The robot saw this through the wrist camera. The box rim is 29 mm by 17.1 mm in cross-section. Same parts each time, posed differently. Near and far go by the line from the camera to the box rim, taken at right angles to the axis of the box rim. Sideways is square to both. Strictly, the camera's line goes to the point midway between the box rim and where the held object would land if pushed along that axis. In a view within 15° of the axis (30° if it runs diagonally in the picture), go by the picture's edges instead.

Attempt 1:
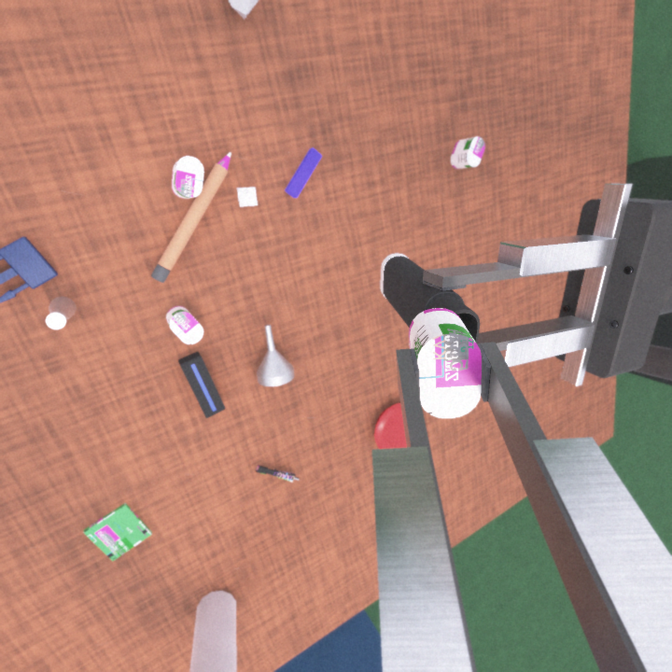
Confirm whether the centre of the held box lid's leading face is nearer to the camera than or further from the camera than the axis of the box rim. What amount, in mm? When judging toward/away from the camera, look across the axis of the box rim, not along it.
nearer, 9.8 mm

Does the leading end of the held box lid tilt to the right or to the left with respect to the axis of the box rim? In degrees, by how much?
right, 7 deg

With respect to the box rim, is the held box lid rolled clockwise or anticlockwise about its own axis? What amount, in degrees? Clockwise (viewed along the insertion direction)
anticlockwise, 6 deg

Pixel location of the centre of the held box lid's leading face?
(436, 346)

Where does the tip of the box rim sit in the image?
(460, 339)

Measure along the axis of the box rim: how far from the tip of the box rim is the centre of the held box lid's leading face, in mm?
6.8 mm

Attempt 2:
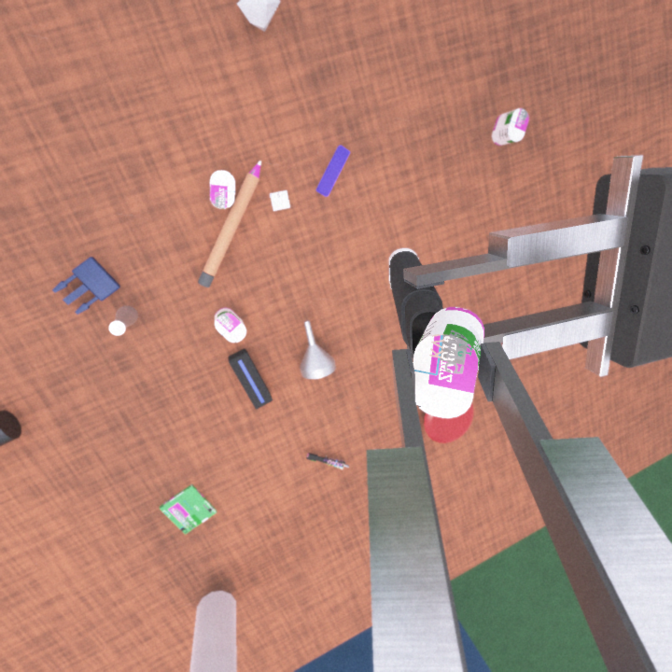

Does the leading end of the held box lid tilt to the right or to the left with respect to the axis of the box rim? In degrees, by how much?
right, 18 deg

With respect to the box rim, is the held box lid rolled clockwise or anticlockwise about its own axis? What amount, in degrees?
clockwise, 7 deg

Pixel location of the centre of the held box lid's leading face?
(453, 345)

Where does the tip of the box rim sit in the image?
(428, 337)

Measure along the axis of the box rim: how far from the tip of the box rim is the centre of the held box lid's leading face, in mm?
12.4 mm

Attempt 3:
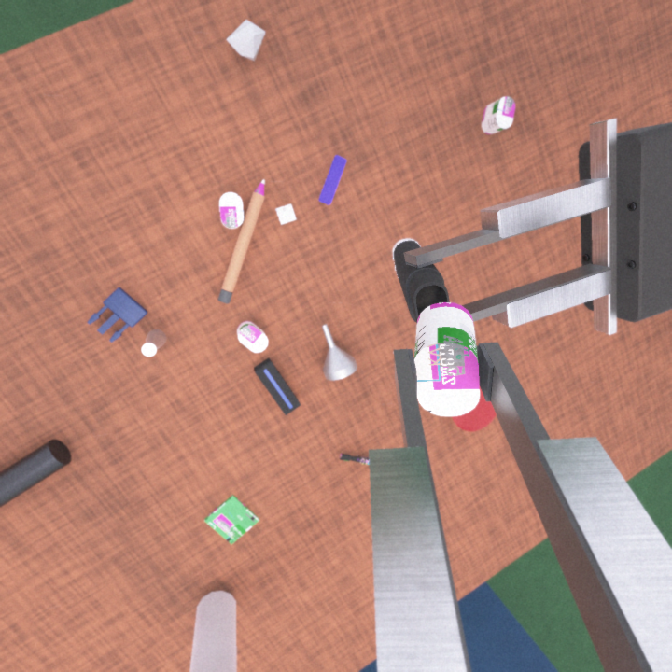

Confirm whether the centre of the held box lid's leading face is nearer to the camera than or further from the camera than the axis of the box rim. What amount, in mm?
further, 2.0 mm

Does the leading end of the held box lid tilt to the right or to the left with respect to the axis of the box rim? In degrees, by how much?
right, 13 deg

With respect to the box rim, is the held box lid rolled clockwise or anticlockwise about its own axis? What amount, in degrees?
clockwise, 3 deg

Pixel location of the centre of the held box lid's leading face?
(445, 337)

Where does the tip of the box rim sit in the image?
(433, 310)

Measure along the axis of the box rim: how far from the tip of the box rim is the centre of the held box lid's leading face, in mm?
31.8 mm

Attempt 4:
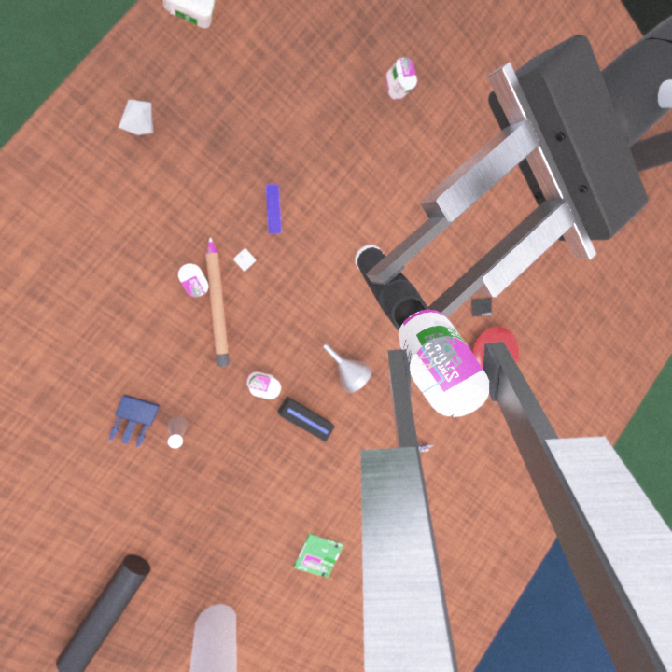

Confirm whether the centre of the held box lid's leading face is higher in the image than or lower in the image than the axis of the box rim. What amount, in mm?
lower, 0.2 mm

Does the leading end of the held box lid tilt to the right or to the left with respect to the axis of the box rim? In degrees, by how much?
right, 5 deg

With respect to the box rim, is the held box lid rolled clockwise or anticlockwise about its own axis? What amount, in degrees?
clockwise, 1 deg

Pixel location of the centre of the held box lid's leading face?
(432, 345)

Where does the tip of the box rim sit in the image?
(415, 321)

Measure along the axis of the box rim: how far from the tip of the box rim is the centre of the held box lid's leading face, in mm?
28.6 mm

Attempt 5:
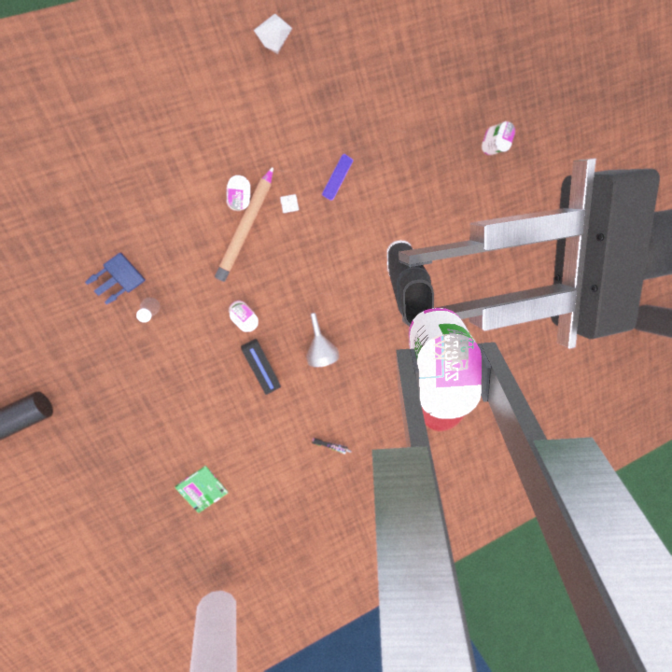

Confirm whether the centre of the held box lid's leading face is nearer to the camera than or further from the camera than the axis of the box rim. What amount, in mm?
0.0 mm

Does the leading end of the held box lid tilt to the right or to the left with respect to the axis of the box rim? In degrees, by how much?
0 deg

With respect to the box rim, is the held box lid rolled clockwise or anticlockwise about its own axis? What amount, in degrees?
0 deg

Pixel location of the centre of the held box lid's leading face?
(436, 346)

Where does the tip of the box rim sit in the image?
(418, 304)

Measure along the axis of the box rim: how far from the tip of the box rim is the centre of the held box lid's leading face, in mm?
59.3 mm

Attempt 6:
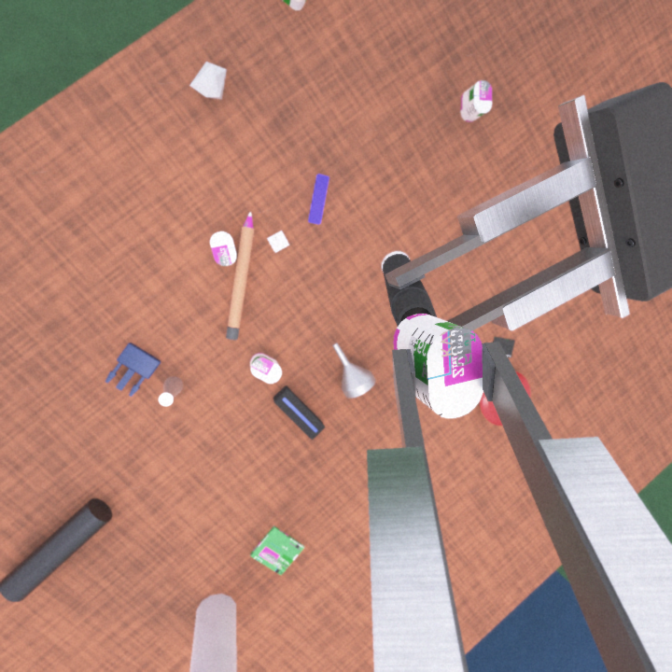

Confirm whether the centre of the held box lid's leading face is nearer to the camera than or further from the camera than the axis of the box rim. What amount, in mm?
further, 0.5 mm

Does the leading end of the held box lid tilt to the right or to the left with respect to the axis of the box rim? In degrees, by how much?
left, 21 deg

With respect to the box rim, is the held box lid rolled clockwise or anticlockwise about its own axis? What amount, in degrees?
clockwise, 18 deg

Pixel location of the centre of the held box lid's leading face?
(418, 353)

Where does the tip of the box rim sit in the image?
(420, 332)

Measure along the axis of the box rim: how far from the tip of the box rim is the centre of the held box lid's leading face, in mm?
20.3 mm

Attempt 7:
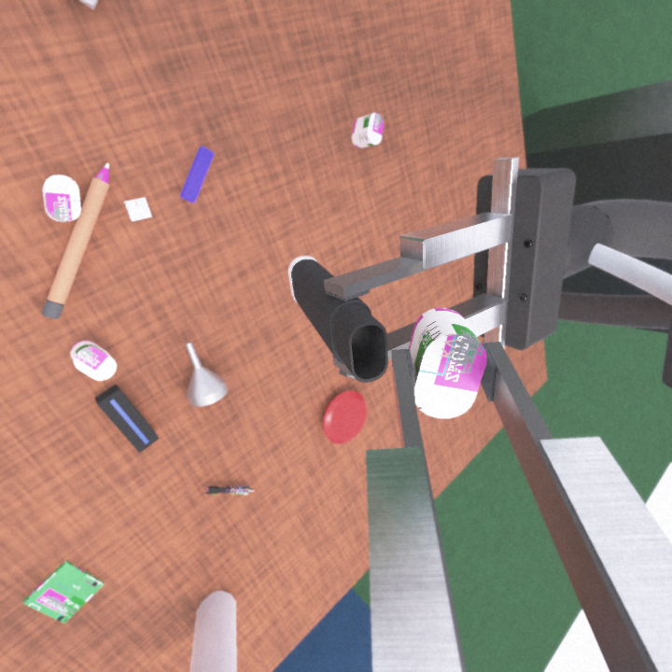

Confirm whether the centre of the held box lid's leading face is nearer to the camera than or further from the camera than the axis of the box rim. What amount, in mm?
further, 19.2 mm

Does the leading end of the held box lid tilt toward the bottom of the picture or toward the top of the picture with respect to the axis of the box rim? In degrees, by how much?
up, 13 deg

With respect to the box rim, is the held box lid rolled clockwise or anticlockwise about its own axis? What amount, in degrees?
clockwise, 16 deg

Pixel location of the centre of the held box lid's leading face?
(436, 346)

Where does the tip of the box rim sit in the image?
(369, 352)

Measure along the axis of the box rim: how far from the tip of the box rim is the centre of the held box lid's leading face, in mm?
5.4 mm

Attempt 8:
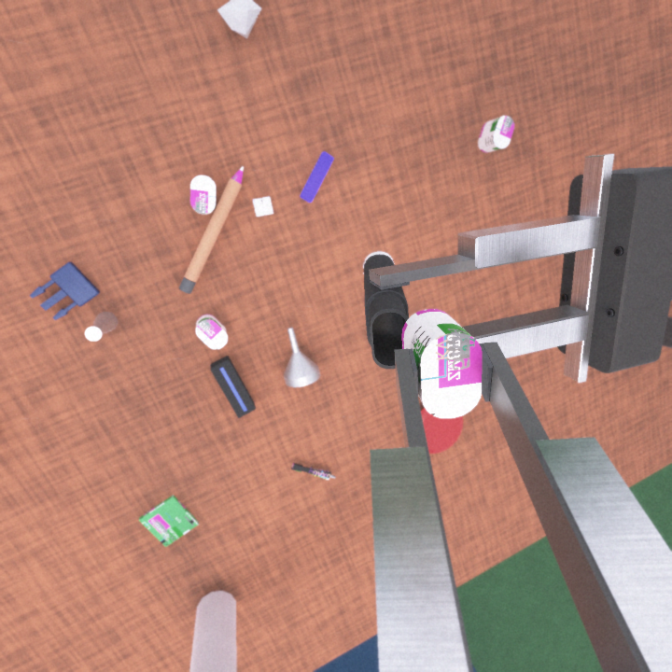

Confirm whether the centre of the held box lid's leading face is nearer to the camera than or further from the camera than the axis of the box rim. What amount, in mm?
further, 6.7 mm

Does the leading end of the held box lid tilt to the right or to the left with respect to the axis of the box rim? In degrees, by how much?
left, 8 deg

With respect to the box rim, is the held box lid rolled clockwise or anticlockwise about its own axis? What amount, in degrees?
0 deg

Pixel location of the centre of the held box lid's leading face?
(428, 347)

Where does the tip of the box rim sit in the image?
(390, 339)

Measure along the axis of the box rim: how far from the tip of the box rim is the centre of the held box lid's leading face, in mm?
3.3 mm
